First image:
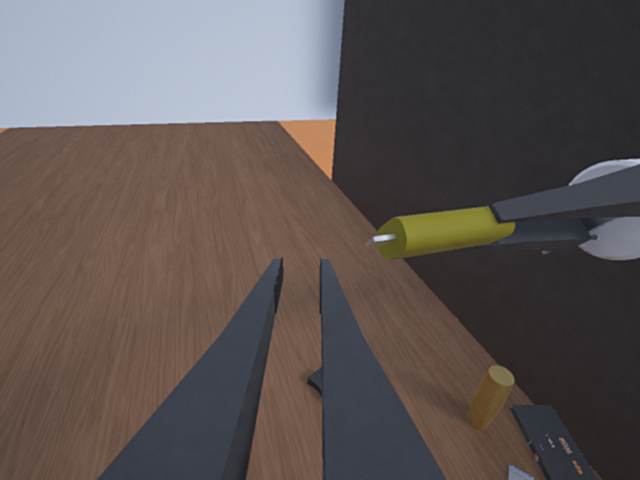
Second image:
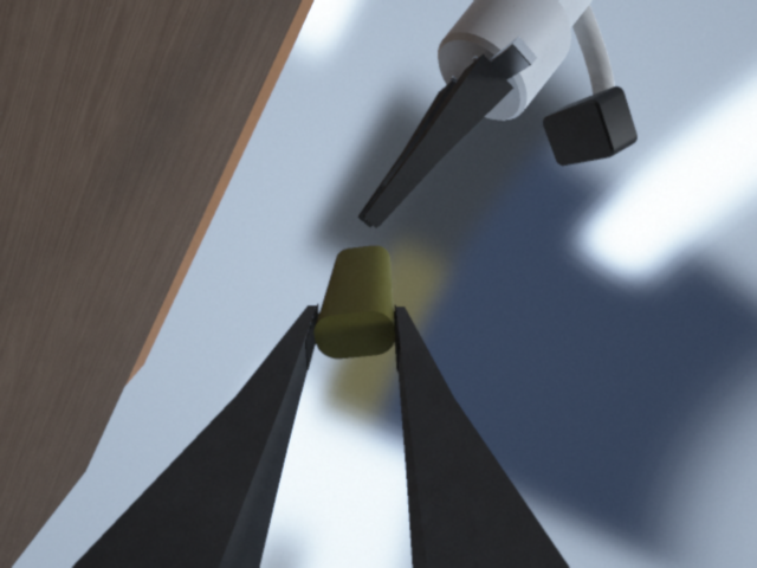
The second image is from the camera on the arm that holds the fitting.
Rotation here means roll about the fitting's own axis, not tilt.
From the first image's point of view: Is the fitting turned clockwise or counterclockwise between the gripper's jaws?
Clockwise
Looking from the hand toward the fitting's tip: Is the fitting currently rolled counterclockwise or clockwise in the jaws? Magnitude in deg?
Counterclockwise, 8 degrees
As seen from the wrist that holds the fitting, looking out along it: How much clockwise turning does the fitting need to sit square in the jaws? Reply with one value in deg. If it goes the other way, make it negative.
8
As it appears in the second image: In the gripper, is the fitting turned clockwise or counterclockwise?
Counterclockwise
